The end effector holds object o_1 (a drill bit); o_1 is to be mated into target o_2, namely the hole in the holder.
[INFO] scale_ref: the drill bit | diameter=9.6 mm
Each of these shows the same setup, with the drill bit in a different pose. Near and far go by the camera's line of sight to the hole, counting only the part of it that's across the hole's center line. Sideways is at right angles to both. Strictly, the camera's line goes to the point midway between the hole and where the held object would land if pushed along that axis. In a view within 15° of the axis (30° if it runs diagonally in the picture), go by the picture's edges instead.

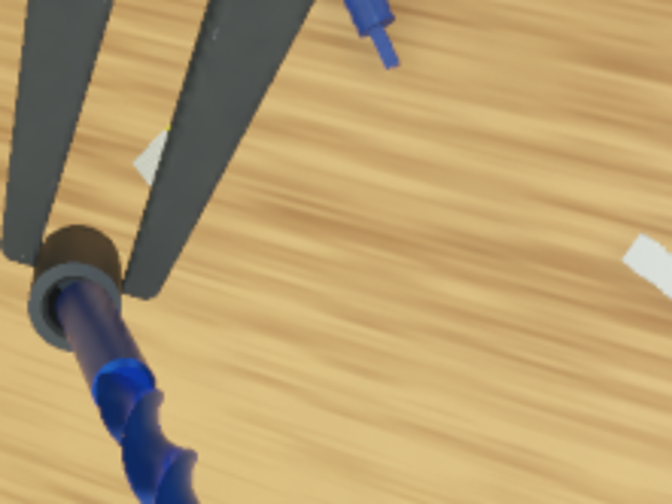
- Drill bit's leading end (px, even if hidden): (83, 306)
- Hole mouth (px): (75, 308)

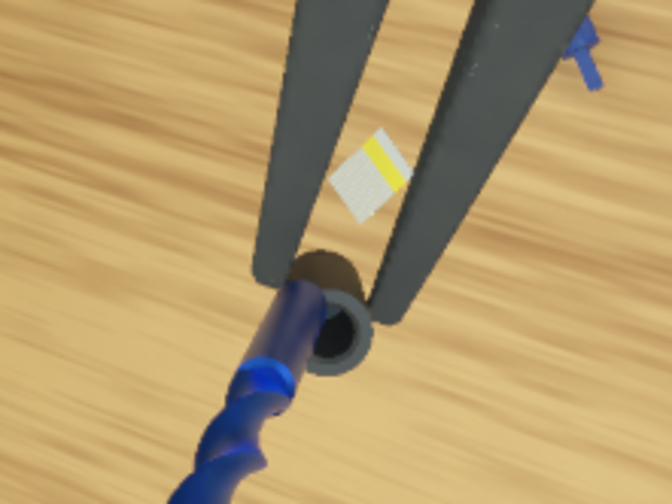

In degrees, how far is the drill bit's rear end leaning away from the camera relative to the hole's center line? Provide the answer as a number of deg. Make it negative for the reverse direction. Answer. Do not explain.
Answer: -1
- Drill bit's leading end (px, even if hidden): (300, 305)
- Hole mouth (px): (327, 333)

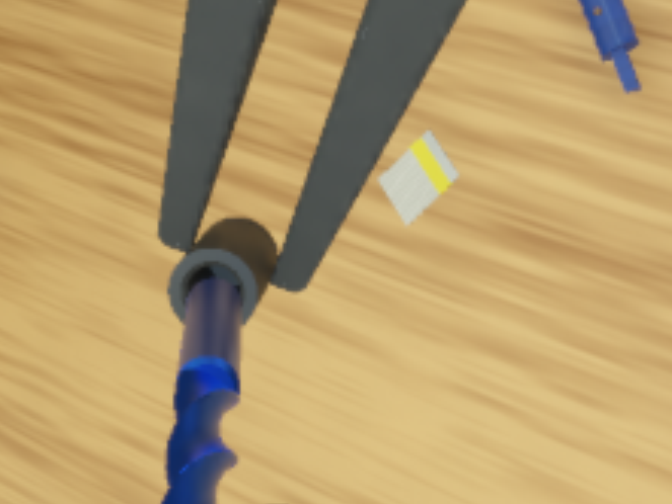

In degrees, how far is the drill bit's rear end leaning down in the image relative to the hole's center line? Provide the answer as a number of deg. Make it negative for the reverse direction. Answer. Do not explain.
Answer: +2
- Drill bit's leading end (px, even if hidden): (214, 303)
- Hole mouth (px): (212, 292)

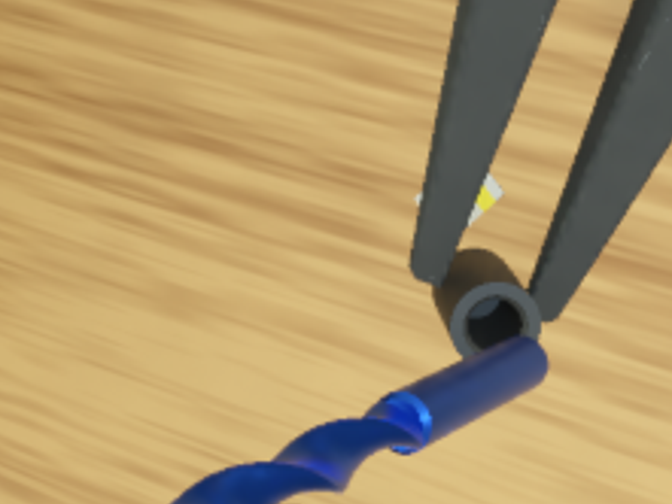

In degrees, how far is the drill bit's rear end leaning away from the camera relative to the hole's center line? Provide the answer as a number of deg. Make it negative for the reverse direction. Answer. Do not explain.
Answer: -21
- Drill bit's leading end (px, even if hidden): (524, 362)
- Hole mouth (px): (495, 327)
